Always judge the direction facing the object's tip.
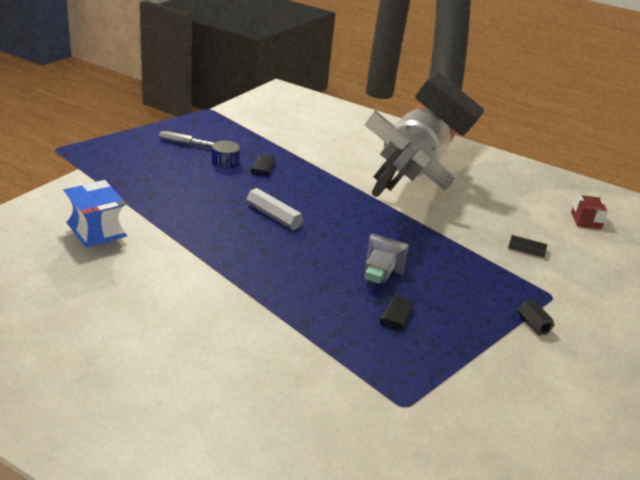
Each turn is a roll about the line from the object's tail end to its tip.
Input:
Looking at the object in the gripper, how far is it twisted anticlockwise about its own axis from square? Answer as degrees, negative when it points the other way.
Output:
+11
